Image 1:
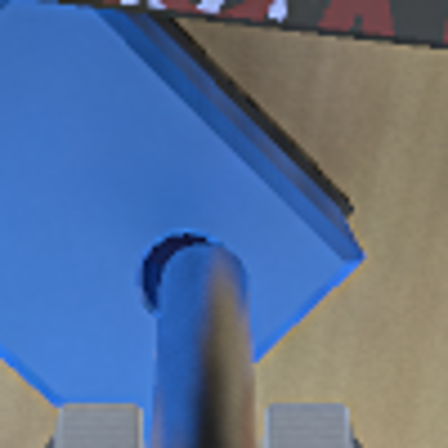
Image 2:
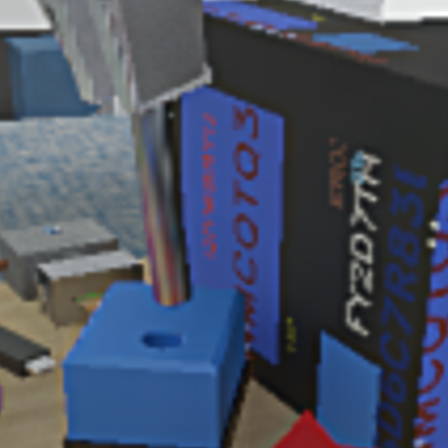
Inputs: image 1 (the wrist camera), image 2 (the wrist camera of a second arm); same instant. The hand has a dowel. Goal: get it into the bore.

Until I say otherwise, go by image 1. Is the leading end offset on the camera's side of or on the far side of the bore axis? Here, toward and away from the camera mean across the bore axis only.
camera's side
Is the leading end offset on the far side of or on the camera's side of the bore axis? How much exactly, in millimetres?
camera's side, 2.2 mm
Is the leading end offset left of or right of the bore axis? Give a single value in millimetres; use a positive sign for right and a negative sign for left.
2.0
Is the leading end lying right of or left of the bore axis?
right
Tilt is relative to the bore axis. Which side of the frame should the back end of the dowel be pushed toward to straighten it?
Right
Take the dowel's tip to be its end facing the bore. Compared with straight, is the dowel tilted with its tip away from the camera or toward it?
It's tilted with its tip toward the camera.
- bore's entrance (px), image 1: (185, 278)
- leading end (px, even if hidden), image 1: (204, 280)
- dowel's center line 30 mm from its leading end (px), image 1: (204, 396)
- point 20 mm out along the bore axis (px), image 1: (196, 336)
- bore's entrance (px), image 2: (162, 338)
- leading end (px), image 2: (174, 303)
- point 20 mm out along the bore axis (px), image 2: (160, 262)
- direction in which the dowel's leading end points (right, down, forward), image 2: [0.05, 0.87, 0.48]
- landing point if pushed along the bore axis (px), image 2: (174, 338)
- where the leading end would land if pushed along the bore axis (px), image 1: (199, 255)
